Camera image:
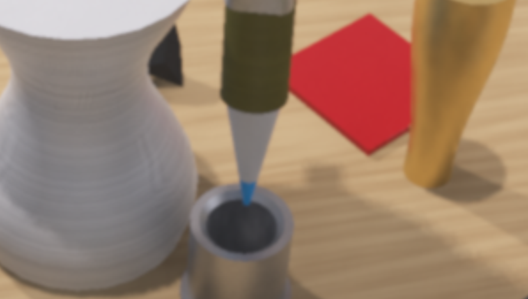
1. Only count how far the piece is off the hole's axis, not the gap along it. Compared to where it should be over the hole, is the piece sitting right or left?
right
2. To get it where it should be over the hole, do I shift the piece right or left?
left
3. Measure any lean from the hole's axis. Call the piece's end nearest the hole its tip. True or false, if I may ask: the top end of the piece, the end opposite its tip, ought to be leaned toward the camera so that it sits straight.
True
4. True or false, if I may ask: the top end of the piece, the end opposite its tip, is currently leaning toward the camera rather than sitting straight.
False
